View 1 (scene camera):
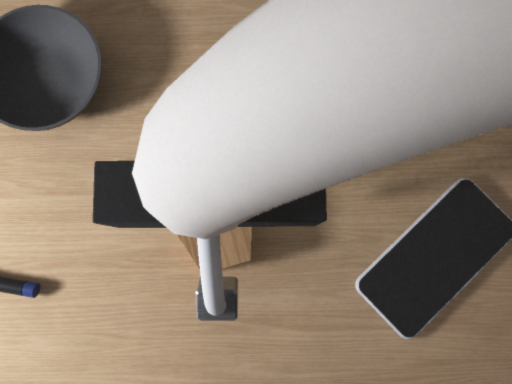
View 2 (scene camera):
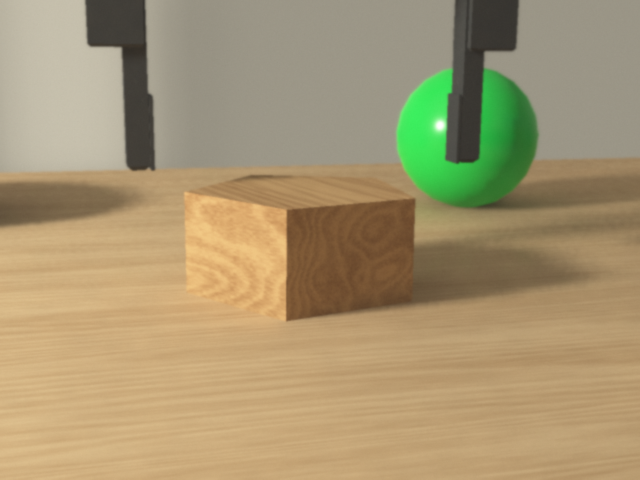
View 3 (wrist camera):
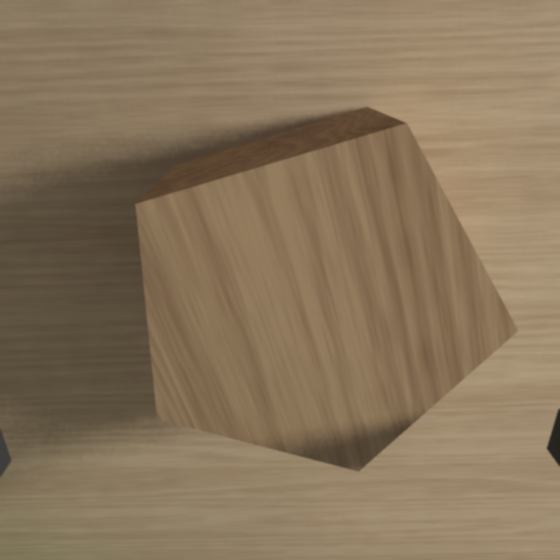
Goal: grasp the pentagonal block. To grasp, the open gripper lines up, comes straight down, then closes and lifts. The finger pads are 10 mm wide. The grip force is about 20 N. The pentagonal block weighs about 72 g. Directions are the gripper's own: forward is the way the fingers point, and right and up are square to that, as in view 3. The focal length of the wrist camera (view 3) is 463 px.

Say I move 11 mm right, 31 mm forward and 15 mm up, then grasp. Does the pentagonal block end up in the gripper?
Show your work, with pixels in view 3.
Open fingertips: [100, 298] and [539, 290]
Their height above the table: 8 mm
Way in: clear.
The fingers overlap it by 26 mm from their tips.
Width at the pads: 70 mm
Once gripped, the pads press on it head-on.
Weight: about 72 g
Center of mass: [309, 288], 7 mm horizontally from the middle of where it's gripped
The pads can hold that.
Answer: Yes

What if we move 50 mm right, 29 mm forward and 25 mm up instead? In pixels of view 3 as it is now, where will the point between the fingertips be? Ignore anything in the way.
[490, 256]

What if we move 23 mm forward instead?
[278, 365]

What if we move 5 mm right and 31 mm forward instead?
[295, 347]
